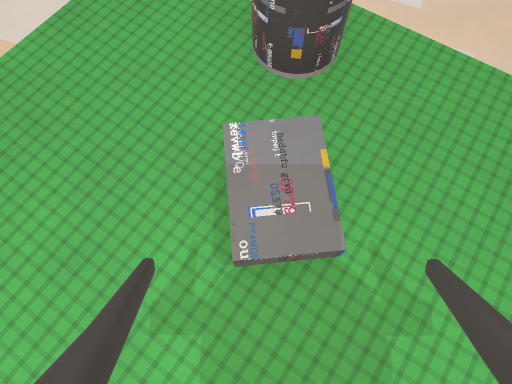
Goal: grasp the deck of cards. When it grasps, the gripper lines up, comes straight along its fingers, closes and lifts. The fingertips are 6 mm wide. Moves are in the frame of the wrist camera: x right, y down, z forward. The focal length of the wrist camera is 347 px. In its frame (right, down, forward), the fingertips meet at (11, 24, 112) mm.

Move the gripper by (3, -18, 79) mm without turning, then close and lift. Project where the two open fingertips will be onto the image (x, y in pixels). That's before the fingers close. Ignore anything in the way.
(200, 201) and (360, 201)

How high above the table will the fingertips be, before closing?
25 mm

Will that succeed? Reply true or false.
false

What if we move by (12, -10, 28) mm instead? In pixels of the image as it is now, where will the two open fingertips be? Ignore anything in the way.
(204, 225) and (422, 225)

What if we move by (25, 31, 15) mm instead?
(233, 341) and (473, 342)
